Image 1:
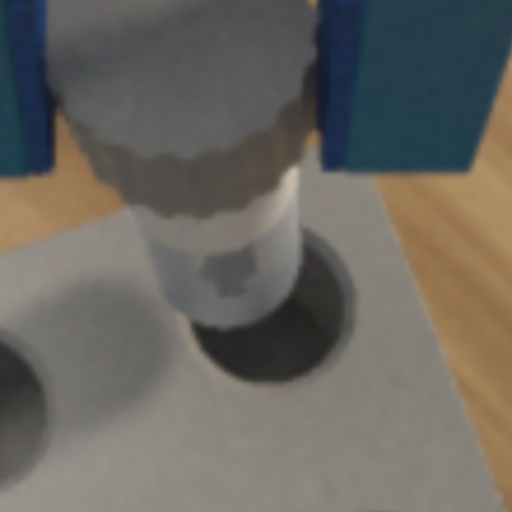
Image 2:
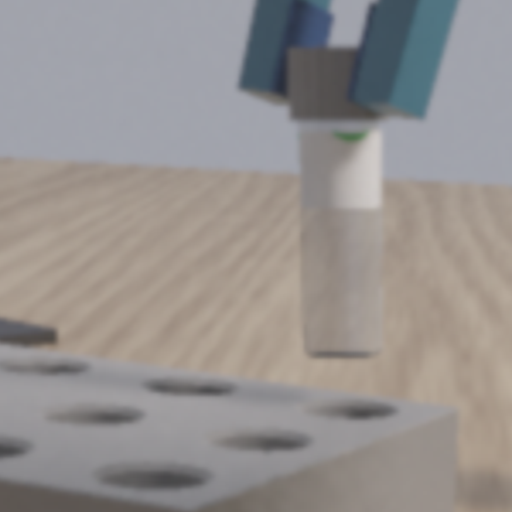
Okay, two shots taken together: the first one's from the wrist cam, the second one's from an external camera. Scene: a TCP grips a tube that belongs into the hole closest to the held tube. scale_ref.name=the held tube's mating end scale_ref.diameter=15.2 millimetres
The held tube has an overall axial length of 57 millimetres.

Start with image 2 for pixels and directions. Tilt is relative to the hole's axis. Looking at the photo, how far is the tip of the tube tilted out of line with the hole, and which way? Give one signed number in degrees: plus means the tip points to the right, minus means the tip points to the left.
3°
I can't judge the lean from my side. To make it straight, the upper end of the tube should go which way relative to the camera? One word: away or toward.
toward
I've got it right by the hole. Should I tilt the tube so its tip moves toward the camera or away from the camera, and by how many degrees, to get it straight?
Tip away from the camera, 3°
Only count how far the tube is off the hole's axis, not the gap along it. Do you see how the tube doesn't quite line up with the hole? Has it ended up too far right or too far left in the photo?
It's ended up too far left.
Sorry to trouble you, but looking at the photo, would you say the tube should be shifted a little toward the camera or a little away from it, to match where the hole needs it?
toward
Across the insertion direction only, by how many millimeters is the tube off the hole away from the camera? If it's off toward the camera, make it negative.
+5.1 mm
